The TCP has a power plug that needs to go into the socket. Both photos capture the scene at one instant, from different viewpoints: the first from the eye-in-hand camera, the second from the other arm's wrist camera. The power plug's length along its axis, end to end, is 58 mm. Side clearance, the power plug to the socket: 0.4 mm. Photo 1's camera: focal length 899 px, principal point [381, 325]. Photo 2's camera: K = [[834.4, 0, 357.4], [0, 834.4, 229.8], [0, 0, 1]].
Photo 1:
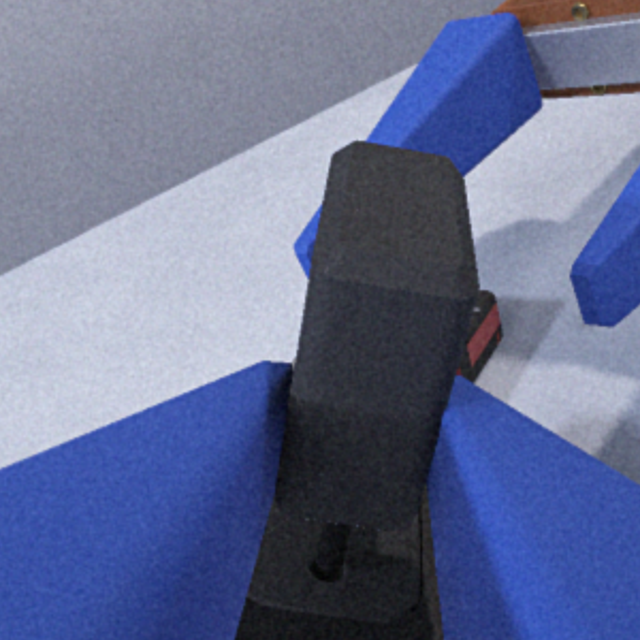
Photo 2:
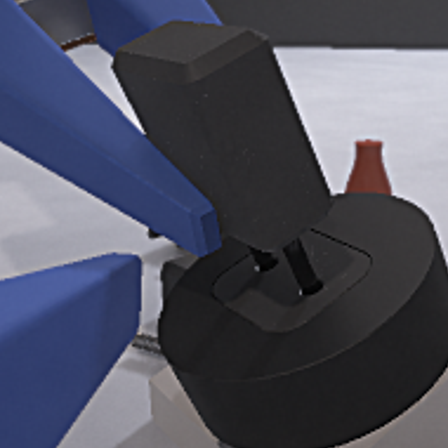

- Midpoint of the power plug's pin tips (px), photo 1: [333, 518]
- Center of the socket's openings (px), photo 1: [331, 523]
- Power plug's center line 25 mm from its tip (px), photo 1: [359, 397]
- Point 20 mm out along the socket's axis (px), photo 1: [351, 428]
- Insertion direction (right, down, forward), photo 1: [-0.18, 0.83, 0.52]
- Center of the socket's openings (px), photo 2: [288, 275]
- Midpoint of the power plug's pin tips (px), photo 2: [286, 271]
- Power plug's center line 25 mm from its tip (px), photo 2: [244, 180]
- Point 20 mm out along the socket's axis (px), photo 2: [255, 204]
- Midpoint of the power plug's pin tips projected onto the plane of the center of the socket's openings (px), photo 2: [288, 275]
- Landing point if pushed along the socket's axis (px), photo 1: [332, 524]
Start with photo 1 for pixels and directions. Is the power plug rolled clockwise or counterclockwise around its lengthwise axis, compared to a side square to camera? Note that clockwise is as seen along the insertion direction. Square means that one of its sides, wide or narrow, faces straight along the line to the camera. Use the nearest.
Counterclockwise
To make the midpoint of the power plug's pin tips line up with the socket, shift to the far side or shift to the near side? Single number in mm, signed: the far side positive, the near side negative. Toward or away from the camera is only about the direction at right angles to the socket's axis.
0.2
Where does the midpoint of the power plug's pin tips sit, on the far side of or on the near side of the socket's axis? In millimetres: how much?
0.2 mm to the near side
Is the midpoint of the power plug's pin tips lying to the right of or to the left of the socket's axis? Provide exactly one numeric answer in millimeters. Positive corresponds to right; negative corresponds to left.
0.1
